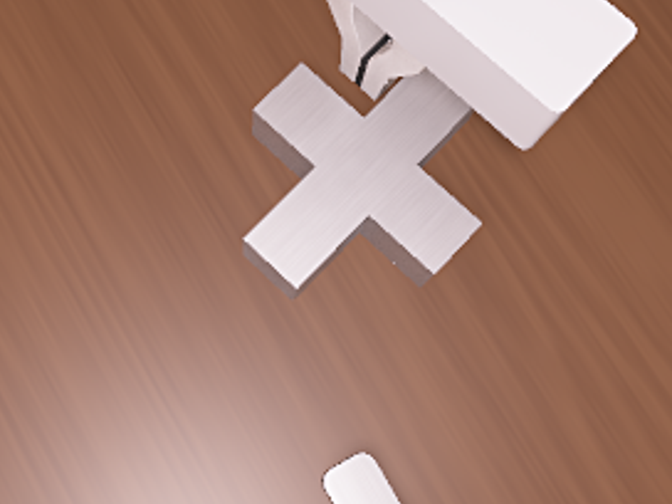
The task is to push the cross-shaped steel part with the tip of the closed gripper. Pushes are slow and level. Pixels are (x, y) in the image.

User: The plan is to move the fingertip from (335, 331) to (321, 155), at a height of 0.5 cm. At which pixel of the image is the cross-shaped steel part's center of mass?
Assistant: (361, 176)

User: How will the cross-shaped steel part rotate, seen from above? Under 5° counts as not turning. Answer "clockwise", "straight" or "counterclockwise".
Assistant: clockwise
